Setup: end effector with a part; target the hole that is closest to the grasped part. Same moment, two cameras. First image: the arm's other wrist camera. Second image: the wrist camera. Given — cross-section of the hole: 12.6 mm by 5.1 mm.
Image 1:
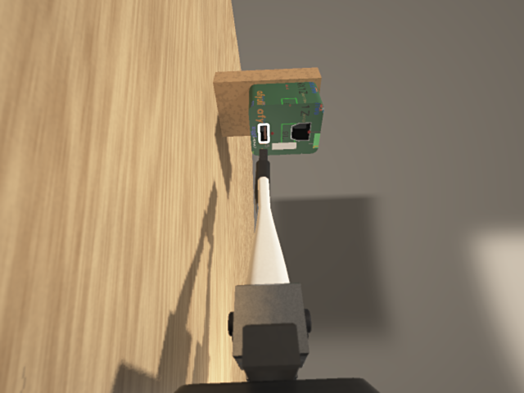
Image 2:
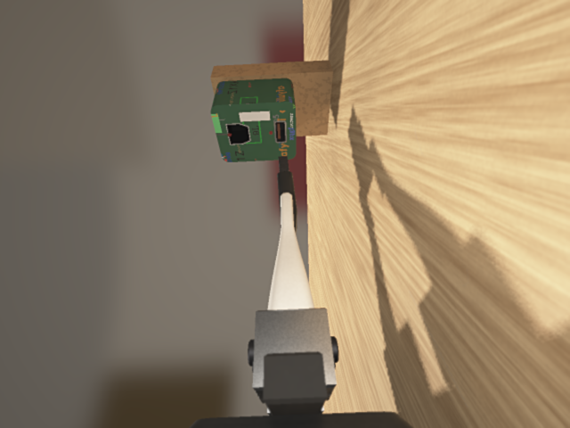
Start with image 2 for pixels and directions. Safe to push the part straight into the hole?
Not yet. Swing the part's tail end 2° left and 3° closer to the camera, pivoting on its tip. Shift the part 0.6 mm left and 1.9 mm closer to the camera. Then push it straight in.
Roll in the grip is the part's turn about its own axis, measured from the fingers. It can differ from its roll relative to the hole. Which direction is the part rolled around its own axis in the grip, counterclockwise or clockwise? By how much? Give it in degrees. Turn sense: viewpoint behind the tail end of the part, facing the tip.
0°
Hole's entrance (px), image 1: (263, 133)
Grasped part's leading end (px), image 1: (263, 157)
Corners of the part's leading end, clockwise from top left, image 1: (259, 148), (267, 148), (267, 166), (260, 166)
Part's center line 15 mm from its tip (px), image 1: (263, 174)
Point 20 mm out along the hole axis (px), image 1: (264, 153)
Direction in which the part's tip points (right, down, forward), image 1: [0.02, -0.70, 0.71]
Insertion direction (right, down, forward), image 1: [-0.02, -0.74, 0.67]
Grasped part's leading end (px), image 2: (283, 164)
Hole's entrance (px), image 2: (280, 132)
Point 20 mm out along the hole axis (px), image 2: (281, 154)
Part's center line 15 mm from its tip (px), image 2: (285, 186)
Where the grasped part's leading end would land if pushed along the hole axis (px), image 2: (281, 135)
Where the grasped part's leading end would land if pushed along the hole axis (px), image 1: (262, 131)
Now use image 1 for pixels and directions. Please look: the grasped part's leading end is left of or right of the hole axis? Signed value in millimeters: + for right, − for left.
-0.6
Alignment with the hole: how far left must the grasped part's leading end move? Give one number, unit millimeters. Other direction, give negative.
-0.6
